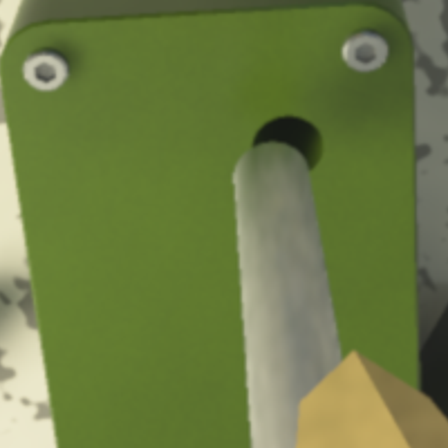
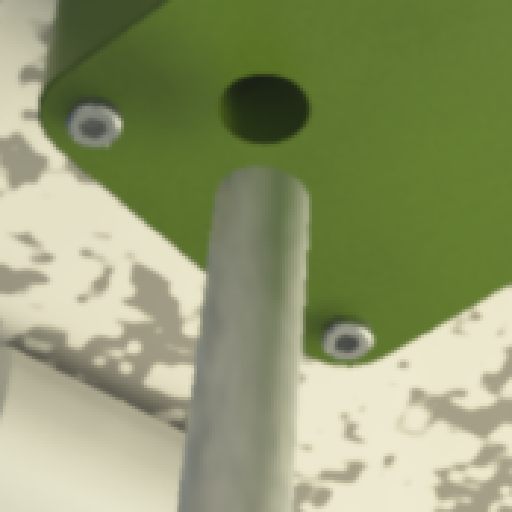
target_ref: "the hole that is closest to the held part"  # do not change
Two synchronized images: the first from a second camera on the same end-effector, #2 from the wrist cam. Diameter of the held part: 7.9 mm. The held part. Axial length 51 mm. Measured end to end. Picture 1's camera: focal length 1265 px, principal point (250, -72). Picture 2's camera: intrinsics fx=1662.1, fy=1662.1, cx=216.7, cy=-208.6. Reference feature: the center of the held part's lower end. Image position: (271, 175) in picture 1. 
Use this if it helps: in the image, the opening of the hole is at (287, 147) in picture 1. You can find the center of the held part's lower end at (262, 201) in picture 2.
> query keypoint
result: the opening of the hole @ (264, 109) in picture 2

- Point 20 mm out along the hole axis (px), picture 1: (295, 254)
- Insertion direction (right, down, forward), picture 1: [-0.01, -0.37, 0.93]
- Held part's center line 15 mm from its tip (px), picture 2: (249, 339)
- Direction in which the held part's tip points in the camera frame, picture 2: [0.09, -0.49, 0.87]
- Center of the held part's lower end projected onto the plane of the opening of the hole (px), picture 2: (262, 133)
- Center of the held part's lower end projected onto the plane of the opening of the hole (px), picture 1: (269, 133)
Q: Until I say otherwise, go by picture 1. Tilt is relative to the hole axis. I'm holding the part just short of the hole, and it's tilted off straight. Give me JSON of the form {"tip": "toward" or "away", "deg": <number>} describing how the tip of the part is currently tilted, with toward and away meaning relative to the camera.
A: {"tip": "away", "deg": 2}
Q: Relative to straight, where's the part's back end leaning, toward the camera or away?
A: It's leaning toward the camera.
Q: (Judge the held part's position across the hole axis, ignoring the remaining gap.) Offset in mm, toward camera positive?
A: 2 mm
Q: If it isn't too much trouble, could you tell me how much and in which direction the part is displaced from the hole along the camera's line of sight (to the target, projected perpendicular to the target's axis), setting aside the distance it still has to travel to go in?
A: 2 mm toward the camera
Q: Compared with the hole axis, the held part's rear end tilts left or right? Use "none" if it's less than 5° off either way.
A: none
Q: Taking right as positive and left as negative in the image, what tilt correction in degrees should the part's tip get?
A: 2°
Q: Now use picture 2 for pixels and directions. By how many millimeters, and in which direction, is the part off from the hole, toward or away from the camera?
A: 3 mm away from the camera
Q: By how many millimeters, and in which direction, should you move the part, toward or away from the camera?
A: 3 mm toward the camera
